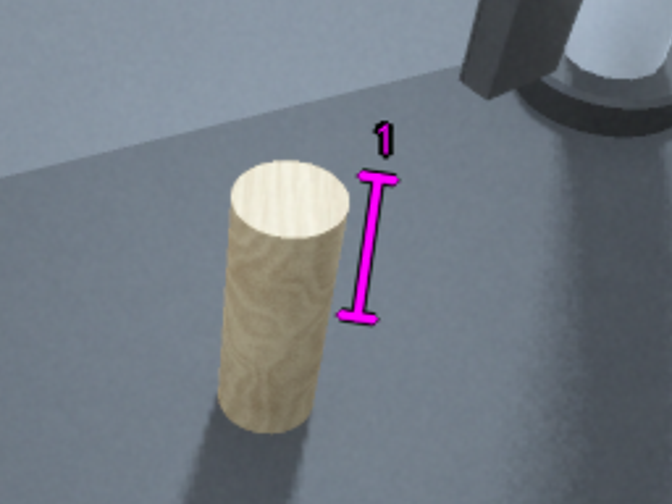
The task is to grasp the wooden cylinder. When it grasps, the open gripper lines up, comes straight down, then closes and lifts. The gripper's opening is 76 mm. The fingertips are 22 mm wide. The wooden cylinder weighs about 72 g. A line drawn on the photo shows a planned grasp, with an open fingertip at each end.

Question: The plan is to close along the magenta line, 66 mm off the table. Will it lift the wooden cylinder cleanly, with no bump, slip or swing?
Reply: No.
